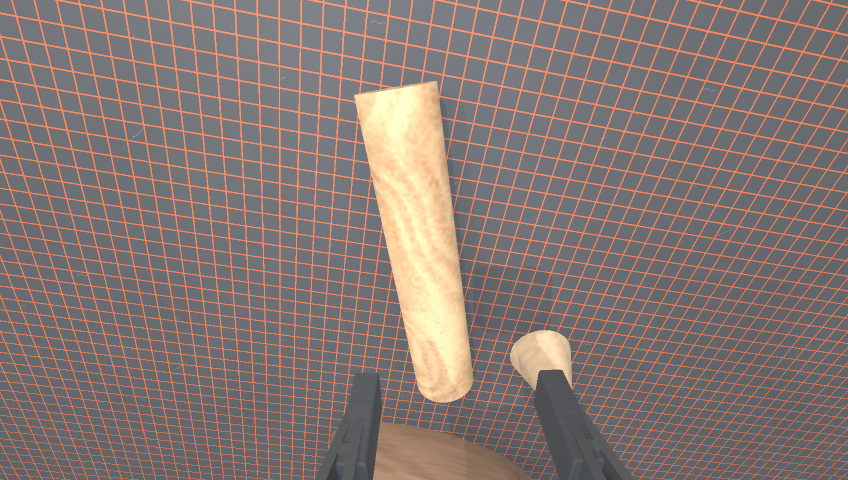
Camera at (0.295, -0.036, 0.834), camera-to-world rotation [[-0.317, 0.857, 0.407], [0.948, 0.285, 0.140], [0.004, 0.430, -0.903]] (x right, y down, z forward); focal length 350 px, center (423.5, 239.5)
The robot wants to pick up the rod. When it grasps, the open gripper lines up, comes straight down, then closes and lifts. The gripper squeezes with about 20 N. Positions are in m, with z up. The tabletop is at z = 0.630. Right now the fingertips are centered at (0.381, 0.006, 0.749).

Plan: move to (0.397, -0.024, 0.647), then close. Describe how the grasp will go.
A finger hits the rod on the way in.

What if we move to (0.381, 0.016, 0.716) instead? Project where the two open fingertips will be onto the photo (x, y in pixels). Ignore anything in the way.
(414, 331) and (536, 329)

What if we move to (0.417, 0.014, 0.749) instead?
(376, 458) and (513, 456)

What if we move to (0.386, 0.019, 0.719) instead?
(415, 344) and (537, 342)

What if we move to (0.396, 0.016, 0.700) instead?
(405, 331) and (512, 329)

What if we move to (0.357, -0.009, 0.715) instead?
(372, 266) and (504, 263)

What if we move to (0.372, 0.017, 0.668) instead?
(422, 259) and (519, 257)

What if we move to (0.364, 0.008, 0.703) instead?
(408, 277) and (527, 275)
